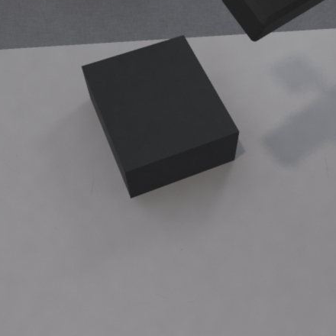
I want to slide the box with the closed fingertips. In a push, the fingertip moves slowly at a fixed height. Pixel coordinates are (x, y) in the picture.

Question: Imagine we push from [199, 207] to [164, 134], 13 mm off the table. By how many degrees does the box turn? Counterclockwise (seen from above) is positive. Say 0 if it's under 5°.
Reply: 0
